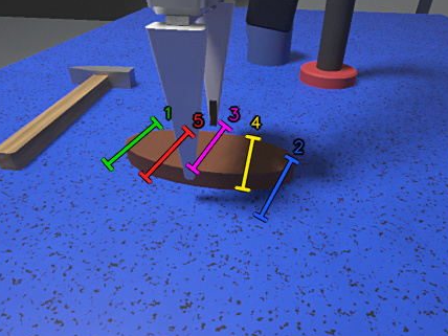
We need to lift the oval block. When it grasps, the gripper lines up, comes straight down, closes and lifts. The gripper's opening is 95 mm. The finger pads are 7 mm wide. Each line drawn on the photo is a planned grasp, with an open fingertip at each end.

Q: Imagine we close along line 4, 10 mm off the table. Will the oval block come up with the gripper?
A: Yes.
